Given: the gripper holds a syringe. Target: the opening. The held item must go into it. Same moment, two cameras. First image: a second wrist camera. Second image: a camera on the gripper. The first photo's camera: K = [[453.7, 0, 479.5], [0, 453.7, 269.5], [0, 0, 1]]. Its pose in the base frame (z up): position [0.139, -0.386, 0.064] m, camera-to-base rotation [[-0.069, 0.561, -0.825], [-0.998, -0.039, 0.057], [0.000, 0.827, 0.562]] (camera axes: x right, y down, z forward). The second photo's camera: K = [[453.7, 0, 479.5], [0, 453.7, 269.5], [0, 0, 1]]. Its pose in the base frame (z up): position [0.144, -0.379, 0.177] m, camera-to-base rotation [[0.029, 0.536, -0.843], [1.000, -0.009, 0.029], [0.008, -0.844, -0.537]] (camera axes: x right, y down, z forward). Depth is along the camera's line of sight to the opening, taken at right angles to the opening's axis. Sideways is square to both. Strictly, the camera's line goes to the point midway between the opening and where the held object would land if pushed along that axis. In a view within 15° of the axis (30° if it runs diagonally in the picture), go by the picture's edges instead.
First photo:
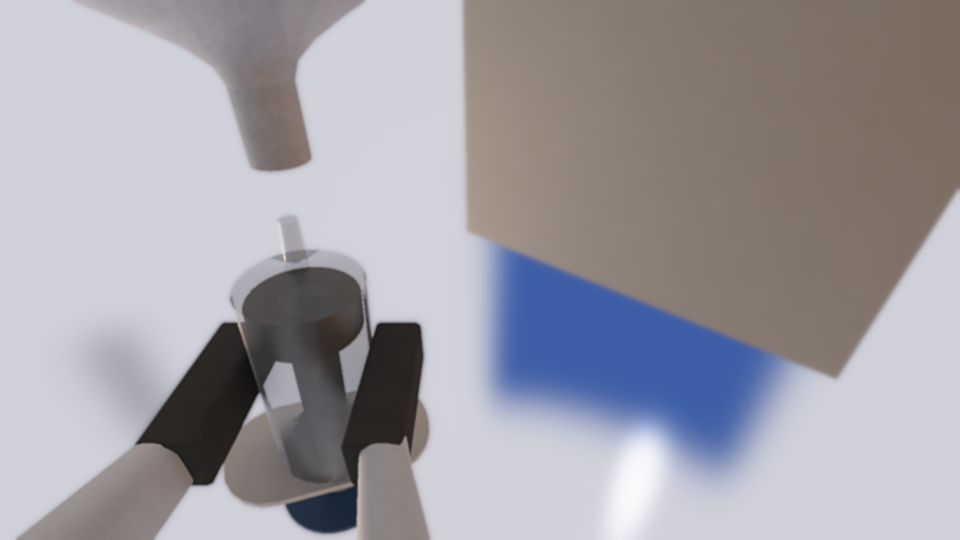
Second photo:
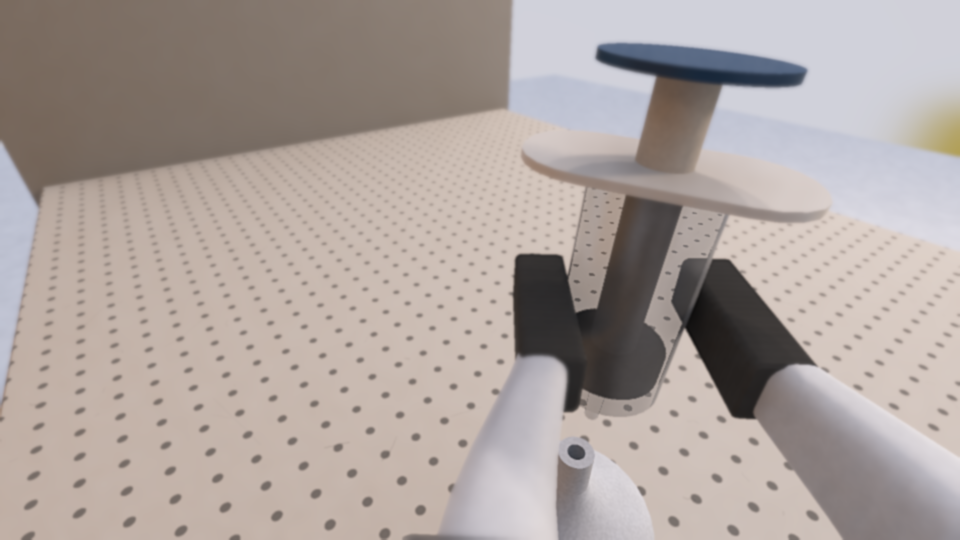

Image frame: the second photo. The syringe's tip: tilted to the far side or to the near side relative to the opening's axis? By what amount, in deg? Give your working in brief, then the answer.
If it were straight, the syringe would be seen about 42° from end-on
It's seen about 43° from end-on
Its back end leans 43 - 42 = 1° to the far side, so its tip points to the near side
So: Near side, 1°
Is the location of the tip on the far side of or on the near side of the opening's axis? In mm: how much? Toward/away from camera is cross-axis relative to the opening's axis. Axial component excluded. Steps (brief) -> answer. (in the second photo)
The second photo: tip at (591, 414), opening at (576, 452)
The first photo: tip at (287, 219), opening at (281, 160)
Let g be the gap along the axis, d the offset away from the second photo's camera, and s the offset to the right in the second photo
s ≈ 1.6 mm
In the second photo it looks 8.4 mm out along the axis: 0.61 g + 0.8 d - 0.01 s = 8.4
In the first photo it looks 8.9 mm out along the axis: 0.95 g - 0.32 d - 0.04 s = 8.9
Solving: g = 10.3 mm, d = 2.6 mm
So: Far side, 2.6 mm
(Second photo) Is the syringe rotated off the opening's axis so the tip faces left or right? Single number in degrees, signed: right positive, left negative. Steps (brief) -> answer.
Tip at (591, 414)
50 mm back along its center line: (652, 204)
If it were straight, that would be at (634, 204)
The difference has a component of 17.6 px right
At about 6.56 px/mm, that's 17.6 / 6.56 = 2.7 mm
Its back end leans asin(2.7 / 50) = 3° that way, so its tip points left
So: -3
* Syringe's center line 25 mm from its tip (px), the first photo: (311, 337)
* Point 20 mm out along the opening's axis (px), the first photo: (311, 277)
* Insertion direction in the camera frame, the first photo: [0.00, -0.83, -0.56]
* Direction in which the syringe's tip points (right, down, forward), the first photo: [0.06, -0.82, -0.56]
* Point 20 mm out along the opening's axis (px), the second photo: (588, 390)
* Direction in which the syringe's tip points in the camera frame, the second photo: [-0.07, 0.84, 0.53]
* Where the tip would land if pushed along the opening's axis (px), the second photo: (585, 444)
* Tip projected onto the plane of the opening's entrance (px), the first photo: (270, 155)
